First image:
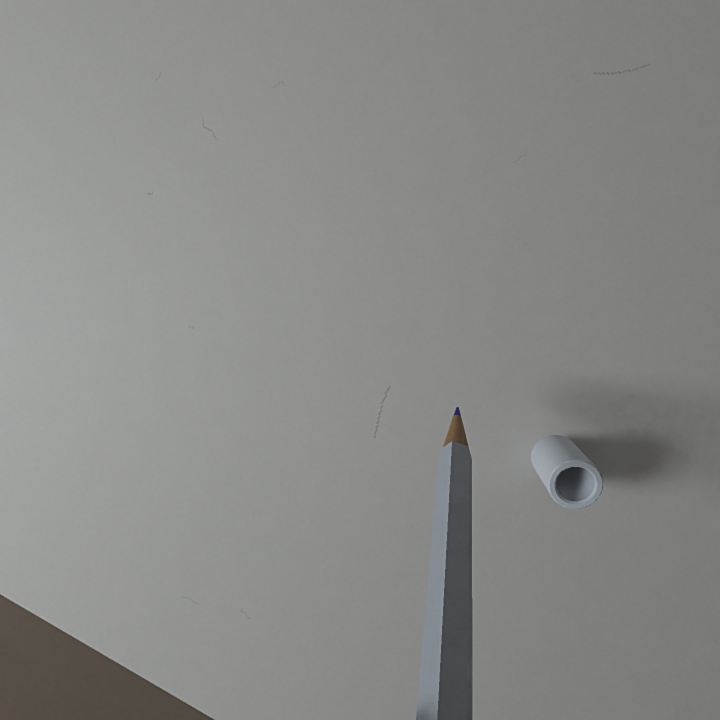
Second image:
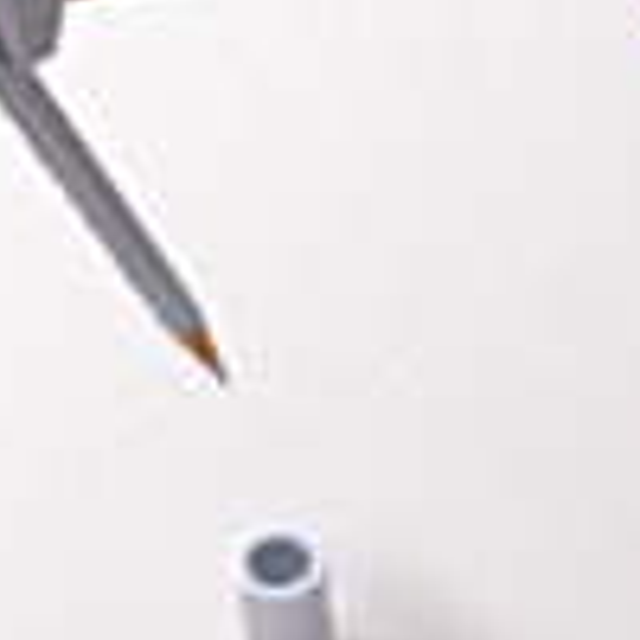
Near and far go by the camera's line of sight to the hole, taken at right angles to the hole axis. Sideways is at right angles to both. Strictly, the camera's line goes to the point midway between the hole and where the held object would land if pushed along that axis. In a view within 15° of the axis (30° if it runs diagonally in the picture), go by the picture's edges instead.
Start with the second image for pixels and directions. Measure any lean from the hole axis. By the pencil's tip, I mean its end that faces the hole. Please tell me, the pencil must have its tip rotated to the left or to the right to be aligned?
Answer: To the left.
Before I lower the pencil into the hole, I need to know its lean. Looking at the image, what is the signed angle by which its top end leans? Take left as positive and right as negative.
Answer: 18.3°
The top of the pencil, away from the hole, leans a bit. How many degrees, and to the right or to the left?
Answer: 18.3° to the left
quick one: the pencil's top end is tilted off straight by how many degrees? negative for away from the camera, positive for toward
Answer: +9.1°
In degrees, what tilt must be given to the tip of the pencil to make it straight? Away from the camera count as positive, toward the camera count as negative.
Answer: -9.1°
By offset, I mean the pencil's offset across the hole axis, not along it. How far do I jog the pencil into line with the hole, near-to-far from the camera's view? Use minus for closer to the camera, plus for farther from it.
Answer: -44.4 mm
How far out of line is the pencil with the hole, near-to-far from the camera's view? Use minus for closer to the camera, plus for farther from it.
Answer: +44.4 mm
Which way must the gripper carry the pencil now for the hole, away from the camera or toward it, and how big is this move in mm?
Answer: Toward the camera, 44.4 mm.
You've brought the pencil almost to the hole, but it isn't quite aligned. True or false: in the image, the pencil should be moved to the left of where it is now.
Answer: False
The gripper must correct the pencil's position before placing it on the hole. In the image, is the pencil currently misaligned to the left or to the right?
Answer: To the left
